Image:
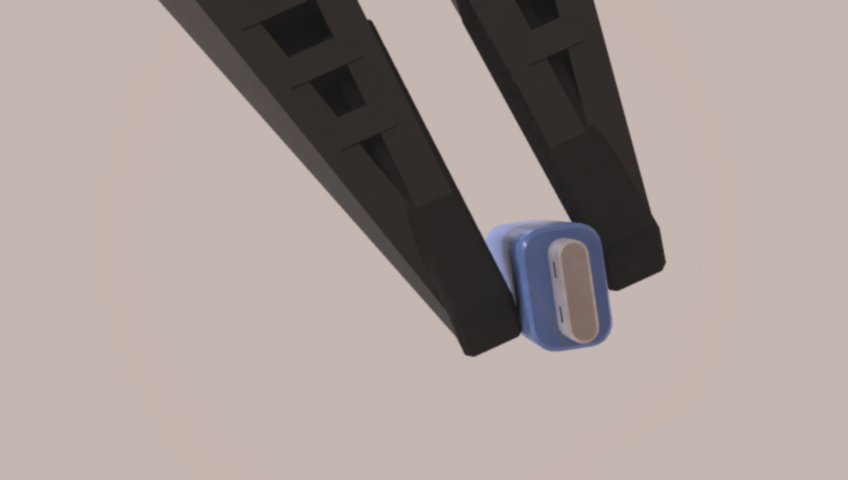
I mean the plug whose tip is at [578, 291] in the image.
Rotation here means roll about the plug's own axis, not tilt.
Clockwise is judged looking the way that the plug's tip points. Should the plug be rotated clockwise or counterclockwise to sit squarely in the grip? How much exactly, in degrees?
Clockwise, 16°
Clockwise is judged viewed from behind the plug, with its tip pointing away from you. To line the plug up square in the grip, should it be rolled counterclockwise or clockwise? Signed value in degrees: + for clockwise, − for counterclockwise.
16
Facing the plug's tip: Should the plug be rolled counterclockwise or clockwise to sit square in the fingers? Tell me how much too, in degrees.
Counterclockwise, 16°
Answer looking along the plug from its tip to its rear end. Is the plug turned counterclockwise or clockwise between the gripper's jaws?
Clockwise
